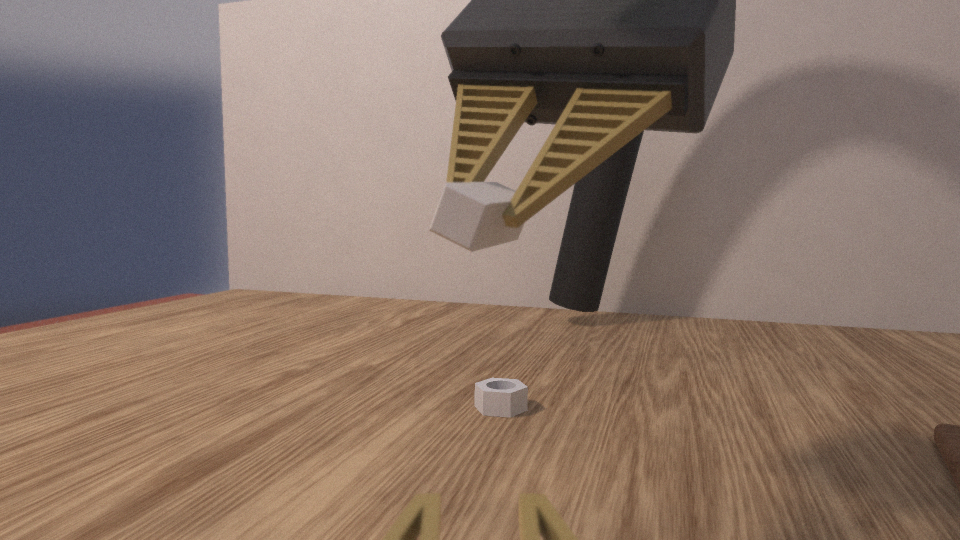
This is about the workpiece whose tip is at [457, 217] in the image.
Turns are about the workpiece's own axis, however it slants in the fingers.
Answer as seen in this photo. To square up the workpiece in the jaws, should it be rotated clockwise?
No
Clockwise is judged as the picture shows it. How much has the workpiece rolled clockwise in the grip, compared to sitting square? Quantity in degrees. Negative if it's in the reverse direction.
17
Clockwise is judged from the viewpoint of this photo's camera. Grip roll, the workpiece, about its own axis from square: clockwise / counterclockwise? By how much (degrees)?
17° clockwise
